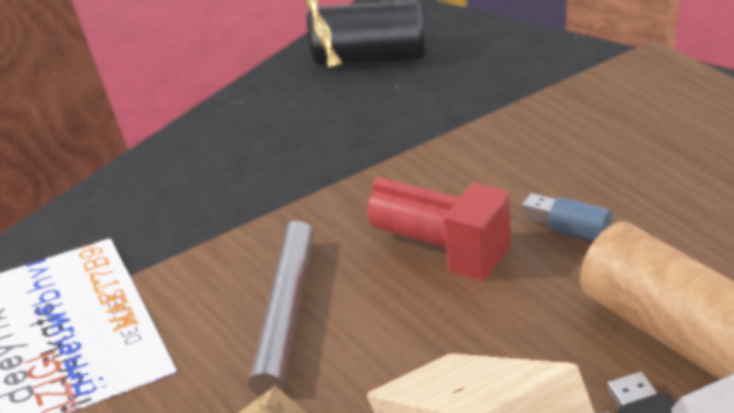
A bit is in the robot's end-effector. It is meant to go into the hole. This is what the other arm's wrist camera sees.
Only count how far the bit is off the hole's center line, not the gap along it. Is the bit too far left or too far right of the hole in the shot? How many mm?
Right, 2 mm
